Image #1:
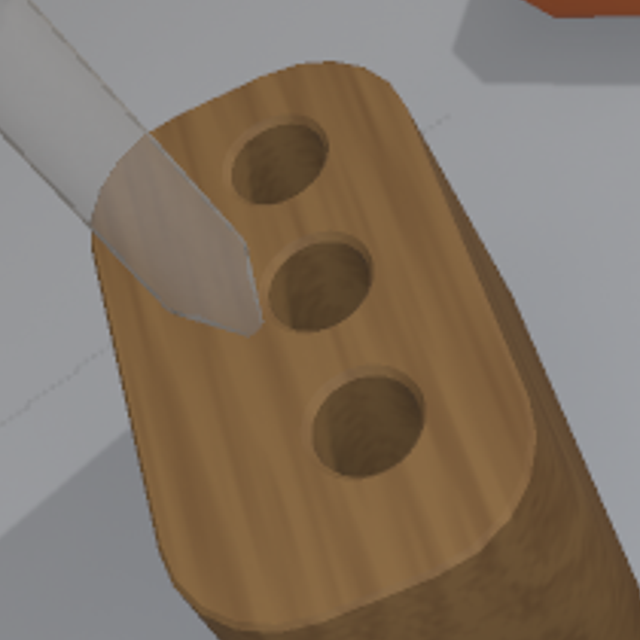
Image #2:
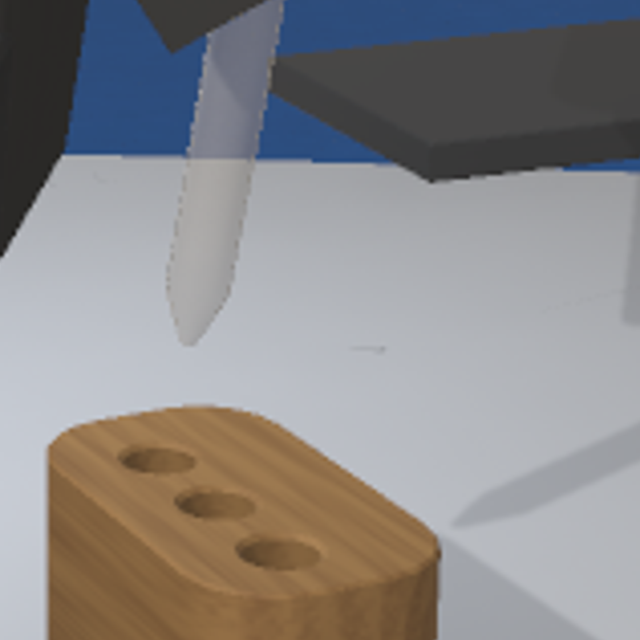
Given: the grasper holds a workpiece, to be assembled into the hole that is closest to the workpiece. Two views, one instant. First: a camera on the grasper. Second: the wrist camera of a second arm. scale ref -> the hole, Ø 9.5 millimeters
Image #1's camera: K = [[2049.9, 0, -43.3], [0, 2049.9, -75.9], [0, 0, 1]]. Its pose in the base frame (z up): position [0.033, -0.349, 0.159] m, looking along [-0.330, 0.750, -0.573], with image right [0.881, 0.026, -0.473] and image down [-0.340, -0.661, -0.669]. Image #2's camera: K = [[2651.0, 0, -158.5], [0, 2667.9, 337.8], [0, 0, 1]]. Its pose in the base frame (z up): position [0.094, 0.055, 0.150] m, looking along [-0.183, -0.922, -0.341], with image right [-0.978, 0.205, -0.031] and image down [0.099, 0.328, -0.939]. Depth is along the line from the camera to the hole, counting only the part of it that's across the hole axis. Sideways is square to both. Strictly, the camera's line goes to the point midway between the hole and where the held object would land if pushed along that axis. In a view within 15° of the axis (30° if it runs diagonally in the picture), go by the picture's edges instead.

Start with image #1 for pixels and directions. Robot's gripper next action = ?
Swing the workpiece's upper end 6° right and 7° towards the camera, pivoting on its bottom. Move the workpiece 3 mm right and 2 mm towards the camera. Then push it straight in.
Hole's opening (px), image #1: x=362, y=421
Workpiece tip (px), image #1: x=251, y=325
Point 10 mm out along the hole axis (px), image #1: x=317, y=355
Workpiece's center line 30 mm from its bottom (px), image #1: x=37, y=91
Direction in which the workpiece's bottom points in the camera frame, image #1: [0.59, 0.66, 0.47]
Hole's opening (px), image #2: x=159, y=457
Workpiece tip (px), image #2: x=187, y=343
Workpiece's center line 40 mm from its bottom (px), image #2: x=242, y=39
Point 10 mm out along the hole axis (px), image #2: x=160, y=385
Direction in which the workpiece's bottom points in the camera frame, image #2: [-0.12, 0.92, 0.38]
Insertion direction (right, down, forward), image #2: [0.03, 0.94, 0.34]
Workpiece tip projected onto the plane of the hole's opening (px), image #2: x=185, y=455
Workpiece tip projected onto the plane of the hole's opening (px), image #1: x=323, y=427
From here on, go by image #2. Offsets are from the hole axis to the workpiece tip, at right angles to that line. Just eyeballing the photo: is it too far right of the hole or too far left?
It's too far right.
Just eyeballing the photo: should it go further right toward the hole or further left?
It should go further left.
